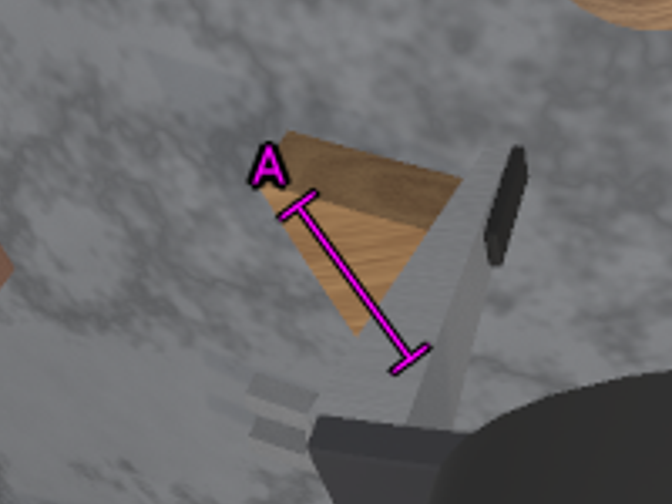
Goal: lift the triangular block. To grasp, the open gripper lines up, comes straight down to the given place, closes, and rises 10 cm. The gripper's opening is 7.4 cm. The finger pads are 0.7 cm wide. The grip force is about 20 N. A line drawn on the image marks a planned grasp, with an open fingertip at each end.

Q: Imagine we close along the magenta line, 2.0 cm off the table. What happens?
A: A finger hits the triangular block on the way in.
